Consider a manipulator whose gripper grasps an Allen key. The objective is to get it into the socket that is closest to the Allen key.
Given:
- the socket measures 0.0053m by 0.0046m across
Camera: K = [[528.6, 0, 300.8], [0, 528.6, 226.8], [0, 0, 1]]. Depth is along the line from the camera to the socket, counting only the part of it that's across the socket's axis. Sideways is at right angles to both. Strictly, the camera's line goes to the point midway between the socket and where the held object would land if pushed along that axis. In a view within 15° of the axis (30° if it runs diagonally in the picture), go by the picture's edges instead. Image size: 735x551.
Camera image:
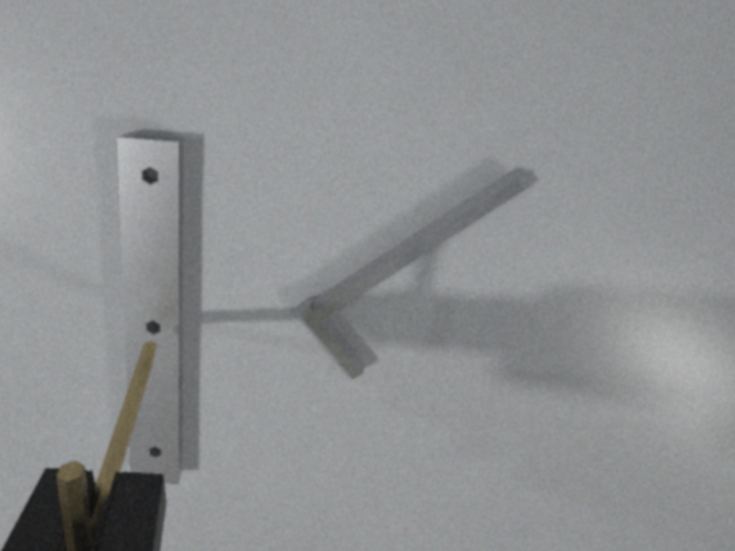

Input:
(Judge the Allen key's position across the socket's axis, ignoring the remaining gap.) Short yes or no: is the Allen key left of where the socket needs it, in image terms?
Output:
No

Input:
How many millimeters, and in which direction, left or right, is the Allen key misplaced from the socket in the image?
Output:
1.9 mm, right

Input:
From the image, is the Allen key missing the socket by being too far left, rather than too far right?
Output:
No

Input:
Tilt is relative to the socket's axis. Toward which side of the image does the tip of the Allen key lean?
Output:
Left

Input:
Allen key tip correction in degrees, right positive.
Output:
4.6

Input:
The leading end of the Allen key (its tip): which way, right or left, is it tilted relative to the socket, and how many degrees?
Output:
Left, 4.6°

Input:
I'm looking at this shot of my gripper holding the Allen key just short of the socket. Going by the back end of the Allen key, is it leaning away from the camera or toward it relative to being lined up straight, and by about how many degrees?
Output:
Away from the camera, 2.7°

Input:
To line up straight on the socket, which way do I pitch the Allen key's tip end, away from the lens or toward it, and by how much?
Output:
Away from the lens, 2.7°

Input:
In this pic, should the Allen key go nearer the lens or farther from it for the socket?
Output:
Nearer

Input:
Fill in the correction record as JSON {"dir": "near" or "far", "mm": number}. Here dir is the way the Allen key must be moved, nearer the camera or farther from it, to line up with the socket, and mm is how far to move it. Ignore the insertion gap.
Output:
{"dir": "near", "mm": 1.0}

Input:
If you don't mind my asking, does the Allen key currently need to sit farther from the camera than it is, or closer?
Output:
closer
